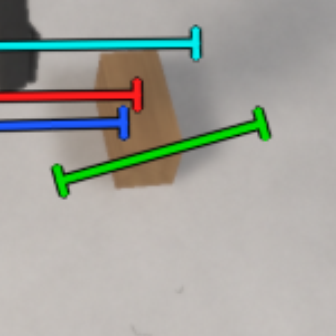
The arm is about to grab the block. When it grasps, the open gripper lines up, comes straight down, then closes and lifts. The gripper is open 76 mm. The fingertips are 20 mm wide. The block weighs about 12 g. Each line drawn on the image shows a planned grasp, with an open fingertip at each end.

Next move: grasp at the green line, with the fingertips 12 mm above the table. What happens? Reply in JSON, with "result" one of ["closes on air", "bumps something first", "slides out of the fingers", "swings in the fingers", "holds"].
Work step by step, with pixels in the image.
Open fingertips: [60, 180] and [261, 123]
Way in: clear.
The fingers overlap it by 11 mm from their tips.
Width at the pads: 21 mm
Once gripped, the pads press on it head-on.
Weight: about 12 g
Center of mass: [136, 118], 16 mm horizontally from the middle of where it's gripped
The pads can hold that.
Answer: {"result": "holds"}
